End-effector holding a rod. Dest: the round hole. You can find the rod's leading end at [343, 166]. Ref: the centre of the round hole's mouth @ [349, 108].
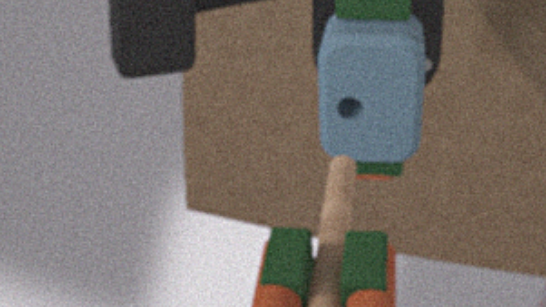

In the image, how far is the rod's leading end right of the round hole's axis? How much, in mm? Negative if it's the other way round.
0.3
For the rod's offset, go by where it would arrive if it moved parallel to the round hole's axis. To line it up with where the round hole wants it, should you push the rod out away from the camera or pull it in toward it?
Pull in
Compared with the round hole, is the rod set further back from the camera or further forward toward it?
Further back
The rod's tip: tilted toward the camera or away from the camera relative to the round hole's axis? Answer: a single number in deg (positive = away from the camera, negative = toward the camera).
0
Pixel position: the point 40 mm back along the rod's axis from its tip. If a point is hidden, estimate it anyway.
[328, 275]
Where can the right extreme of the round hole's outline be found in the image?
[363, 110]
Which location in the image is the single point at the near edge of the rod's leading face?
[344, 155]
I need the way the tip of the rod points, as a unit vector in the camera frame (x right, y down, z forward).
[-0.01, -0.47, 0.88]
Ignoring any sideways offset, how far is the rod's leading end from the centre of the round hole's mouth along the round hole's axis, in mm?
27.8 mm
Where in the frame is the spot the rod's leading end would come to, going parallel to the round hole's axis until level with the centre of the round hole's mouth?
[350, 112]
